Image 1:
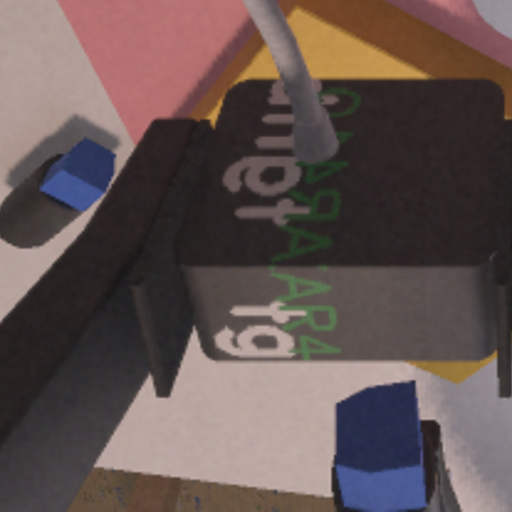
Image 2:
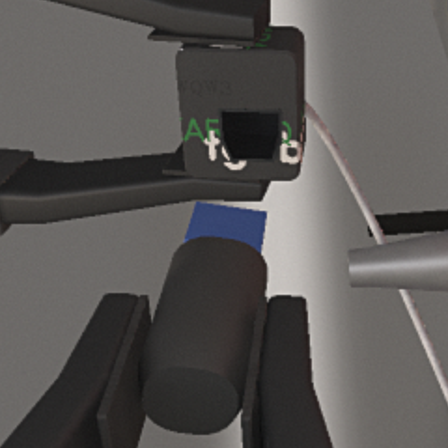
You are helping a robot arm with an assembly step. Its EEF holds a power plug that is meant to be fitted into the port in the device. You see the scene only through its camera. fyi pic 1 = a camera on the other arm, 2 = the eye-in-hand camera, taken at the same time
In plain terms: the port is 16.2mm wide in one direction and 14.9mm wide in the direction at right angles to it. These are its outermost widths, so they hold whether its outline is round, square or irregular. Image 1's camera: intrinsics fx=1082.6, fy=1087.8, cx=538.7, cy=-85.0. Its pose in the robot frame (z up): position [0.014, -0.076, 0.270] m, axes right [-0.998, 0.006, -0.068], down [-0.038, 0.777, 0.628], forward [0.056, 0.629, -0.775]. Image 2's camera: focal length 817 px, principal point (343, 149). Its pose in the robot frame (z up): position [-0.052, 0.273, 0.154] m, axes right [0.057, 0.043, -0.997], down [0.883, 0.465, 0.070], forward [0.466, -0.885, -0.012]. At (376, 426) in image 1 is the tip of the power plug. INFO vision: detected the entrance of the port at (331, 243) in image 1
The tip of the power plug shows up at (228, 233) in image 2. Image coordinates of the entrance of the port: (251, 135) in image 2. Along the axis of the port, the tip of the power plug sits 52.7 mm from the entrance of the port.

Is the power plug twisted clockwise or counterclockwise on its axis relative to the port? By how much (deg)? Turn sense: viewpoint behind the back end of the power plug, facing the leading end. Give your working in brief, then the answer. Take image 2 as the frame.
Across its leading end, its midline runs from (193, 228) to (263, 237)
Matched to the port, that would run from (193, 232) to (264, 233)
So it's rolled about 9° clockwise
So: 9 degrees clockwise
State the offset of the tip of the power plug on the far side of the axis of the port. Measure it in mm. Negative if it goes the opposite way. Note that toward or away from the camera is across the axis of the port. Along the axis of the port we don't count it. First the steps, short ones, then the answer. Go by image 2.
Image 2: leading end at (228, 233), port at (251, 135)
Image 1: leading end at (376, 426), port at (331, 243)
Let g be the gap along the axis, d the offset away from image 2's camera, and s the offset to the right in image 2
s ≈ 1.8 mm
In image 2 it looks 22.7 mm out along the axis: 0.48 g + 0.88 d - 0.01 s = 22.7
In image 1 it looks 32.6 mm out along the axis: 0.65 g + 0.01 d - 0.76 s = 32.6
Solving: g = 52.3 mm, d = -2.7 mm
So: -2.7
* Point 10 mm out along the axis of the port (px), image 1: (338, 286)
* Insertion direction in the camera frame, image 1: [0.00, -0.83, -0.56]
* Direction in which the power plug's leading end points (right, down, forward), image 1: [0.00, -0.81, -0.59]
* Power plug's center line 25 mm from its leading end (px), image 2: (212, 302)
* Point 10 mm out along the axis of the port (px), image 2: (245, 152)
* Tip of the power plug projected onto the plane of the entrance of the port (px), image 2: (259, 129)
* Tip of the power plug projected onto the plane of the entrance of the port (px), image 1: (347, 229)
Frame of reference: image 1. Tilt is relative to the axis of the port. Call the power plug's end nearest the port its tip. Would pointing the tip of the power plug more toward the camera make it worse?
Yes
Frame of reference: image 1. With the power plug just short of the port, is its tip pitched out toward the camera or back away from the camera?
Out toward the camera
